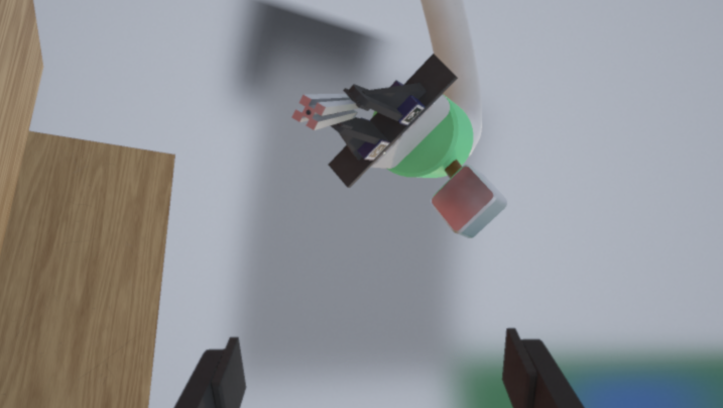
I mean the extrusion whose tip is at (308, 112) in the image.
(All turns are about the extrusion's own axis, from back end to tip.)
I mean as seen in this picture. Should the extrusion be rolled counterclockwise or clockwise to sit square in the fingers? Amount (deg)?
clockwise, 15°
